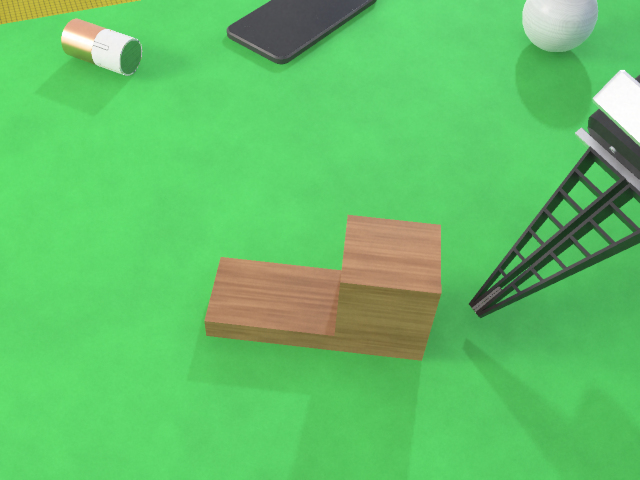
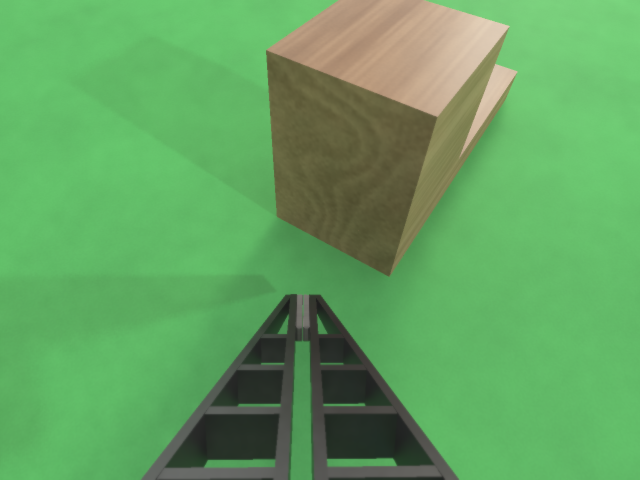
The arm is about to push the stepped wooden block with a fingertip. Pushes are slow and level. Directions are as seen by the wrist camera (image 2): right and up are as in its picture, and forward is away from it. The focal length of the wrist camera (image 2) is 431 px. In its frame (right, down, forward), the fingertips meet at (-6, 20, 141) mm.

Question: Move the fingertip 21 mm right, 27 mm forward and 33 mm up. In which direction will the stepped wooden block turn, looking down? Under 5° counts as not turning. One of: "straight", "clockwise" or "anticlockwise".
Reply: straight
